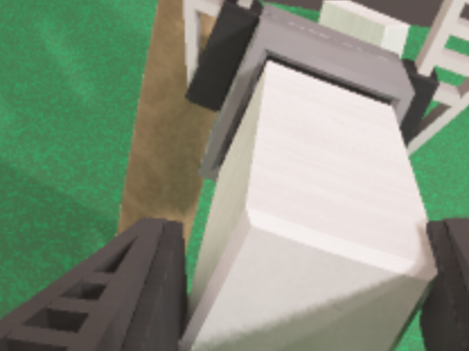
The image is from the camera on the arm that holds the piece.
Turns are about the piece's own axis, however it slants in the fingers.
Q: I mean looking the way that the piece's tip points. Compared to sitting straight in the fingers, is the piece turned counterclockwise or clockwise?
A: Clockwise
